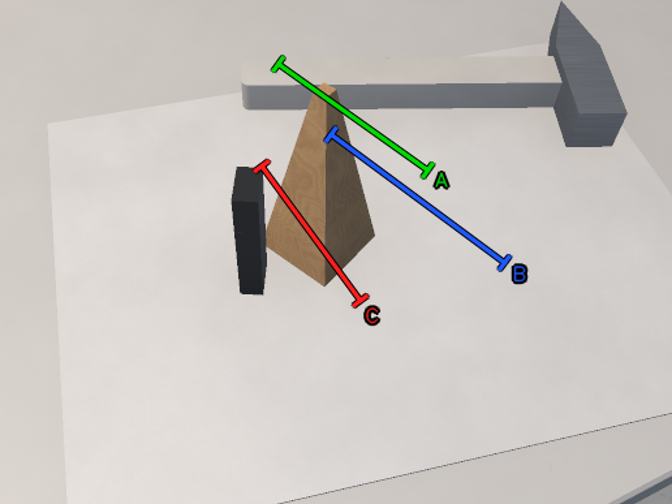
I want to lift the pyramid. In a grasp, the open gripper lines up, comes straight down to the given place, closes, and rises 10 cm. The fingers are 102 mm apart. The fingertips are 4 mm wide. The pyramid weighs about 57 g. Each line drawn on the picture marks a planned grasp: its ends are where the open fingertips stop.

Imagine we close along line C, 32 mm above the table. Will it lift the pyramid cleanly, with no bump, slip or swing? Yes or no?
No
